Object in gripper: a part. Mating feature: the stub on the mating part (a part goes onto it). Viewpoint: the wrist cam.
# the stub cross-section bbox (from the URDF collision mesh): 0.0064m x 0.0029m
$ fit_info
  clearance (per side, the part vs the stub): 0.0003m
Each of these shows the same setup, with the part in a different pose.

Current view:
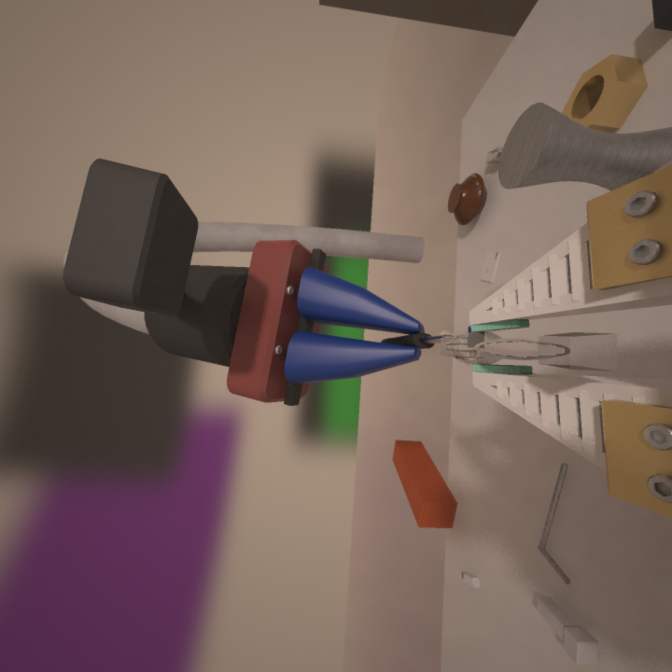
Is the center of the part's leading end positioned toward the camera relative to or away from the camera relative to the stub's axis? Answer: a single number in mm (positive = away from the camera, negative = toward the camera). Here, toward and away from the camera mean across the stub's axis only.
-0.7

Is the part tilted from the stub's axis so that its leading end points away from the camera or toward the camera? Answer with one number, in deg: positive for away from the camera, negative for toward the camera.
7
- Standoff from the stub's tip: 3.6 mm

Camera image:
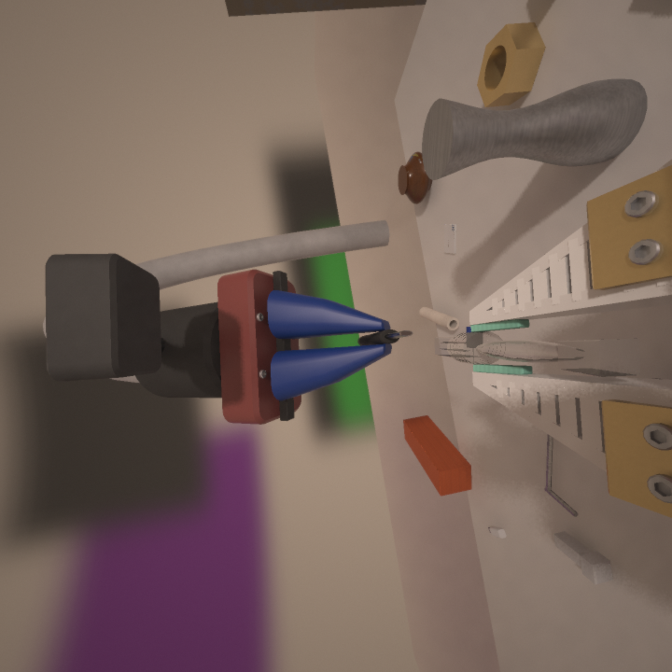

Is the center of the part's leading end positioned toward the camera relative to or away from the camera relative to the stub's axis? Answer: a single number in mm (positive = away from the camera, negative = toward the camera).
9.3
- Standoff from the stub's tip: 17.7 mm

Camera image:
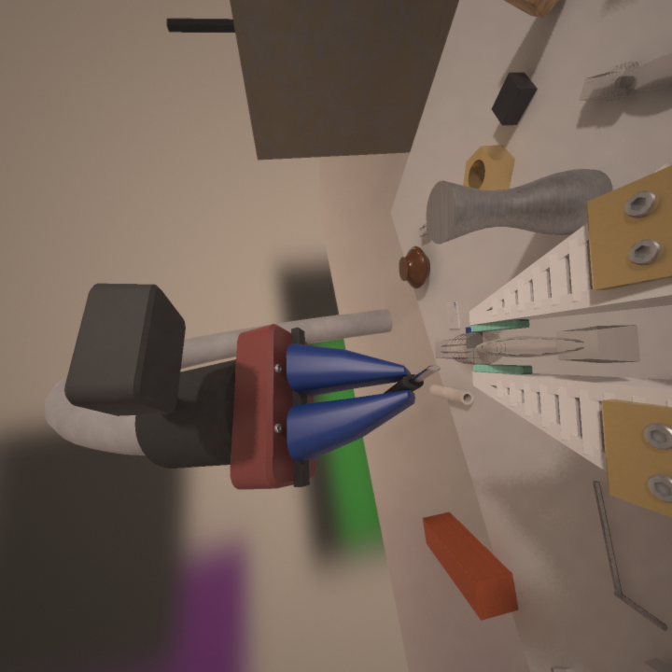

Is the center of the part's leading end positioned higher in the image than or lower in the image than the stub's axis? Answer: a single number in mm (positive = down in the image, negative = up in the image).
-3.4

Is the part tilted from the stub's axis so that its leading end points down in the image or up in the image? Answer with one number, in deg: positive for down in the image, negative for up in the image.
-18
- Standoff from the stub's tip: 15.6 mm

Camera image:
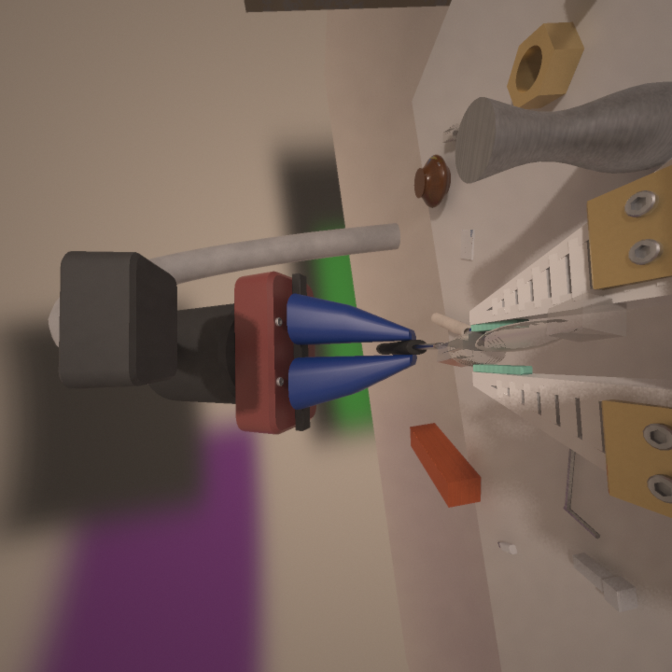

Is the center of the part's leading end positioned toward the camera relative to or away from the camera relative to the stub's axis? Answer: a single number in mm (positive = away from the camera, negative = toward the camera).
-0.1

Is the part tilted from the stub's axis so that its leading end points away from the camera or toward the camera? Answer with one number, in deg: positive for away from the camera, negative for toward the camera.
3
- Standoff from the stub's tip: 7.9 mm

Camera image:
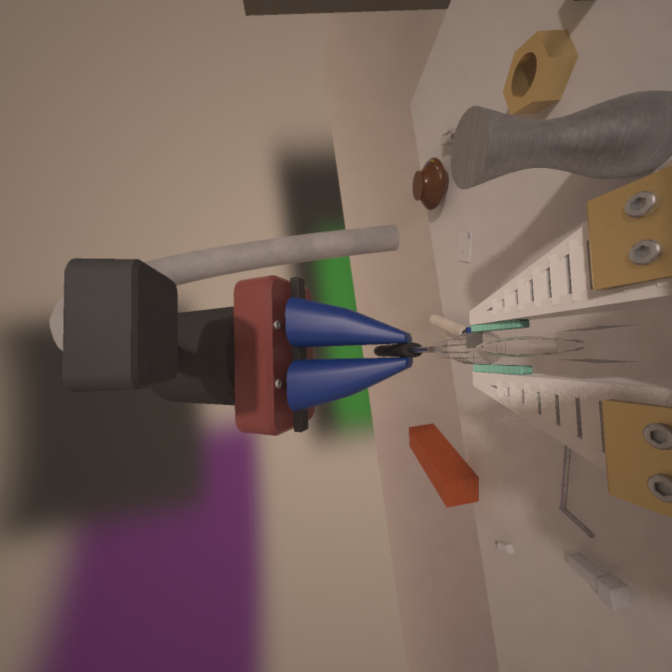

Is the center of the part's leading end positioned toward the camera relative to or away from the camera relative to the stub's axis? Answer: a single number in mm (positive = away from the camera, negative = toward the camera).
0.0

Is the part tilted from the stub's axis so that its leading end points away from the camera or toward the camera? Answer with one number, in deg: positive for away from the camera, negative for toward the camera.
0
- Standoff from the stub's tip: 10.9 mm

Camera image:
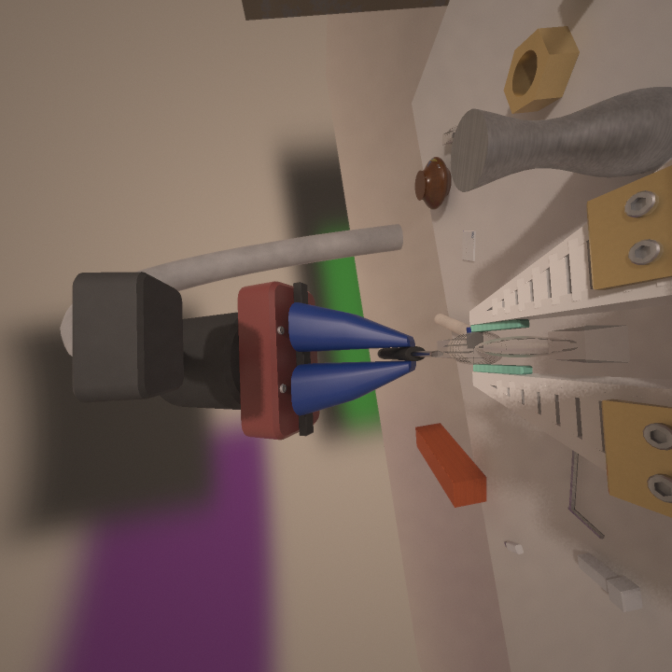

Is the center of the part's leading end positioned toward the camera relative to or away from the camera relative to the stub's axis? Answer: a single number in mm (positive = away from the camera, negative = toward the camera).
0.4

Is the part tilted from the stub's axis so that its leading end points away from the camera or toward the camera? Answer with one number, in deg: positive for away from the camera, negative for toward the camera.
2
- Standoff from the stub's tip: 11.5 mm

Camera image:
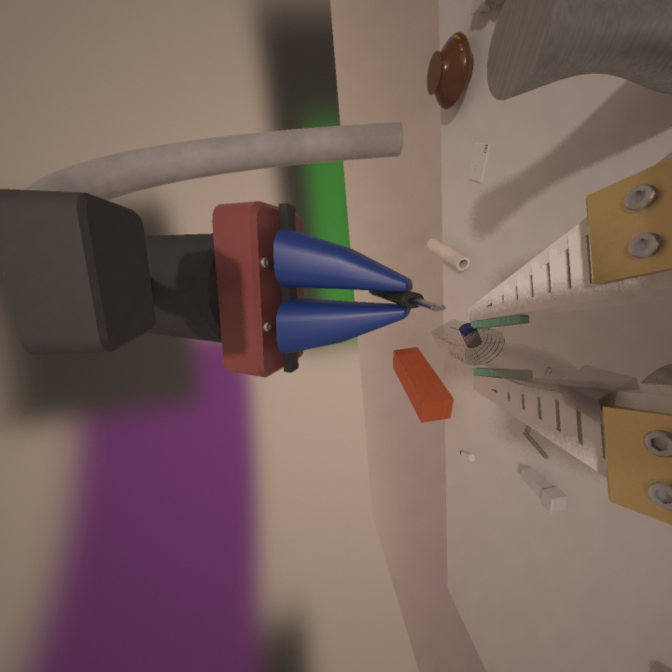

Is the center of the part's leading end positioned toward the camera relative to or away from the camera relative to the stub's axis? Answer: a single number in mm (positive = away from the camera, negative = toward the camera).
4.8

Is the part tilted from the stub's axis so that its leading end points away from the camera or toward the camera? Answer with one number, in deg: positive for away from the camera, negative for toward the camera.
0
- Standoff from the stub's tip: 3.4 mm
